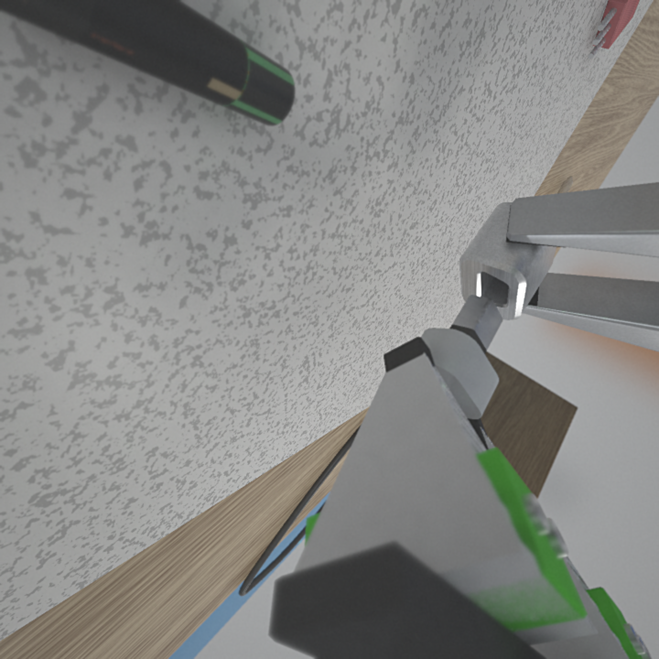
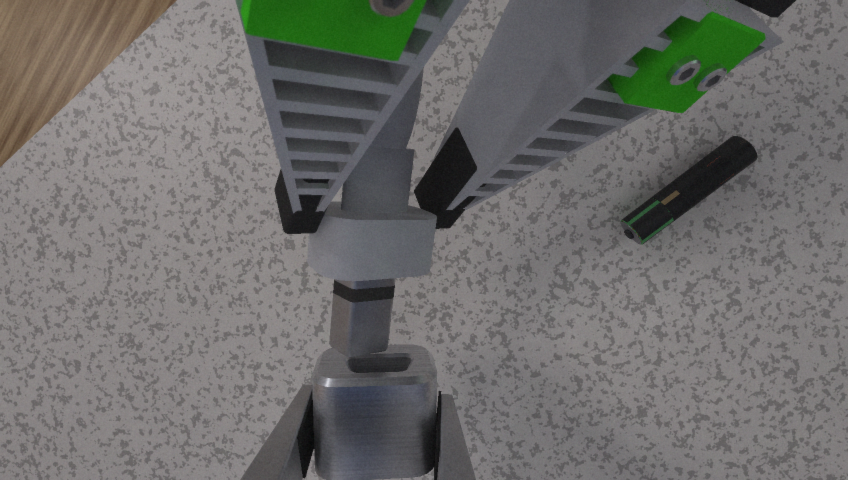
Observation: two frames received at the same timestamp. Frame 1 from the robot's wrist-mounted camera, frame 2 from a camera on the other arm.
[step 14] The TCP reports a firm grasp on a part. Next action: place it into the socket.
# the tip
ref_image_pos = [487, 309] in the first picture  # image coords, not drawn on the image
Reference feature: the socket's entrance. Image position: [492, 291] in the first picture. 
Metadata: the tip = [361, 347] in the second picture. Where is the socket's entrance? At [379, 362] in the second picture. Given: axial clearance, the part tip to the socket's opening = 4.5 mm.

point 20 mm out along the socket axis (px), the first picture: [463, 336]
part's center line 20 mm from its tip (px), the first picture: [463, 352]
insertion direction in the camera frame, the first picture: [0.59, -0.77, 0.25]
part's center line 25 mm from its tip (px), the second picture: [371, 253]
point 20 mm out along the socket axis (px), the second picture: [379, 287]
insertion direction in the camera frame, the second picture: [-0.01, 0.99, 0.17]
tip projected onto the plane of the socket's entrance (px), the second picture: [361, 363]
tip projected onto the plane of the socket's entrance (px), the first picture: [493, 299]
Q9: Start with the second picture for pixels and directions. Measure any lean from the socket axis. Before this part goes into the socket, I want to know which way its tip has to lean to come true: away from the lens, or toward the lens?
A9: Toward the lens
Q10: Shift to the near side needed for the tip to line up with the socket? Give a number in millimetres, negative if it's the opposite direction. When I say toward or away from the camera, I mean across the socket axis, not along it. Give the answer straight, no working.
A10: 0
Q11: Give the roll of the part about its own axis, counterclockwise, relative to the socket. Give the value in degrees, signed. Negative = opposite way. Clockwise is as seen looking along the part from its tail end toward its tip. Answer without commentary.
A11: 26.6
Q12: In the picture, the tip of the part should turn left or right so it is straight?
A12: right
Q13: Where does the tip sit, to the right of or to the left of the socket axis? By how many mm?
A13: left, 4 mm
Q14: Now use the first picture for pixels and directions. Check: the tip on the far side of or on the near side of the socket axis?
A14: far side
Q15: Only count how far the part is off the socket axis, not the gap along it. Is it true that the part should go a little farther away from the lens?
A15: No
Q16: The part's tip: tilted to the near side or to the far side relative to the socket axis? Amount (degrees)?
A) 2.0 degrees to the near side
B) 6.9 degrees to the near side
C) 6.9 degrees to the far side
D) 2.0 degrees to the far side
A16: C
